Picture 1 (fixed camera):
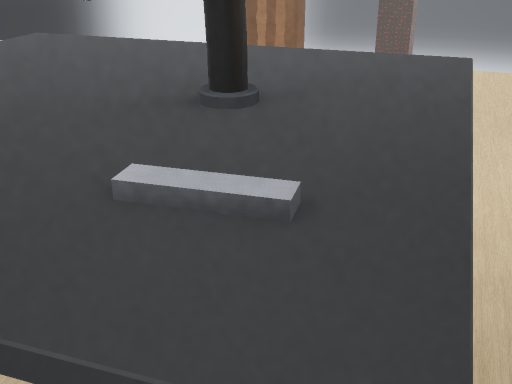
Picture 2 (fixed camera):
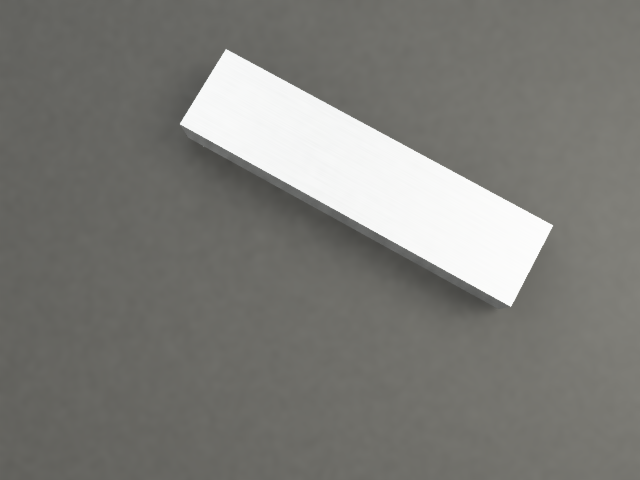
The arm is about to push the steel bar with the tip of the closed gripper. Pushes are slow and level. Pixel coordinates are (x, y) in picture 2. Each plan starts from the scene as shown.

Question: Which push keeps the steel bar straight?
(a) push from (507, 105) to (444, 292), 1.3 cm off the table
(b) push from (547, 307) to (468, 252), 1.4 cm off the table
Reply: (b)

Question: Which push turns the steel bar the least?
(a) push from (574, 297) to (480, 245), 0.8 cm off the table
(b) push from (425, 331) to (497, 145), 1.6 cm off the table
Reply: (a)

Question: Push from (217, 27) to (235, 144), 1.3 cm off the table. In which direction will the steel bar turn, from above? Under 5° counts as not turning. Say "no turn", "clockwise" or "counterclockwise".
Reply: counterclockwise

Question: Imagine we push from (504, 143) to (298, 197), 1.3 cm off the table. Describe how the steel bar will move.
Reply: It slides, and turns clockwise by about 20° (seen from above).

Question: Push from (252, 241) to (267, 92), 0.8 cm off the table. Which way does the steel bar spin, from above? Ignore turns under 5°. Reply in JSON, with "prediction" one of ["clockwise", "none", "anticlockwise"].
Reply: {"prediction": "clockwise"}

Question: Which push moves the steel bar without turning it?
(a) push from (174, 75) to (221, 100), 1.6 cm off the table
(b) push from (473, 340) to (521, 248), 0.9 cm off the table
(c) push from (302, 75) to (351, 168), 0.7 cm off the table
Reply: (a)

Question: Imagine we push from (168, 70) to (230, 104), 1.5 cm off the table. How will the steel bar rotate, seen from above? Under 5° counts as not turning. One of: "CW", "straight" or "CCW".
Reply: straight

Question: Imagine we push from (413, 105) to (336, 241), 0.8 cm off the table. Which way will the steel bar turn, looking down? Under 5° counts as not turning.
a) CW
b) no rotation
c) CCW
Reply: a

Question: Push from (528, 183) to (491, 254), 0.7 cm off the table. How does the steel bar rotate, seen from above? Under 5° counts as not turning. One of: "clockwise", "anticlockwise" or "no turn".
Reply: clockwise

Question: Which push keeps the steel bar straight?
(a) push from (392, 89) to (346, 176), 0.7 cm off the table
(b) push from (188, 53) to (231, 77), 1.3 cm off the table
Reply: (b)
